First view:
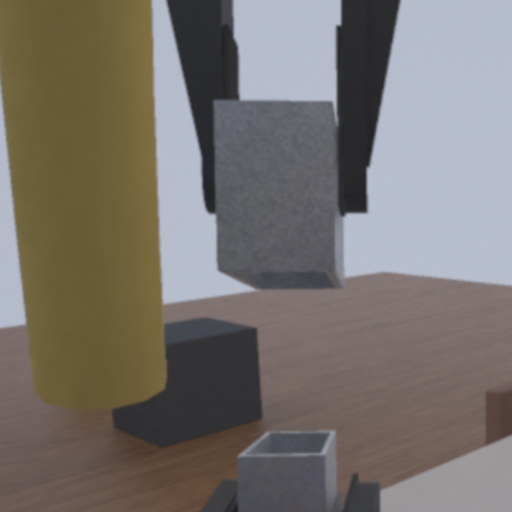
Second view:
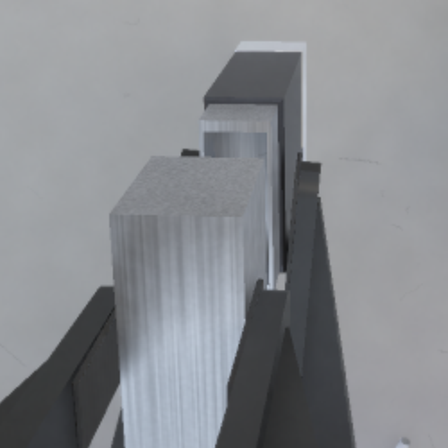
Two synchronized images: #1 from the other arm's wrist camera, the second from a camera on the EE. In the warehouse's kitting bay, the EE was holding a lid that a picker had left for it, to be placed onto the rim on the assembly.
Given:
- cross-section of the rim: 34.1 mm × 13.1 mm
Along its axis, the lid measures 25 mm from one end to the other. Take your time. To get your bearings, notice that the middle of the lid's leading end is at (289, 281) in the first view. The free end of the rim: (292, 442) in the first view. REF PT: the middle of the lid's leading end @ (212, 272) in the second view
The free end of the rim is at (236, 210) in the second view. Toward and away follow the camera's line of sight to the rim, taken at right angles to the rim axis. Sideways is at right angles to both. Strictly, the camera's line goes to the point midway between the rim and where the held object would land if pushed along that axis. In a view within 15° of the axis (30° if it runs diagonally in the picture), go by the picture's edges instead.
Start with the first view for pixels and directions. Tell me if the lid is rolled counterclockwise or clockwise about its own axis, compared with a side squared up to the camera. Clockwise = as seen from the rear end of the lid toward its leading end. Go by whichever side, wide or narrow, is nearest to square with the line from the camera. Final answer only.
Clockwise

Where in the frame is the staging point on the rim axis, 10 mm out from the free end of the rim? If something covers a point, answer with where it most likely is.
(291, 383)

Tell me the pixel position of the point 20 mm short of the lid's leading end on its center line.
(287, 163)

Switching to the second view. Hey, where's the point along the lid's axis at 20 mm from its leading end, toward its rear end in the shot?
(188, 332)

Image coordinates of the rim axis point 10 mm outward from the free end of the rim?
(228, 230)

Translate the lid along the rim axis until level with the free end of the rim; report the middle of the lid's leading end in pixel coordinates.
(236, 210)

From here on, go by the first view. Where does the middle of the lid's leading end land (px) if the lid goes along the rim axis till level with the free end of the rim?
(292, 442)
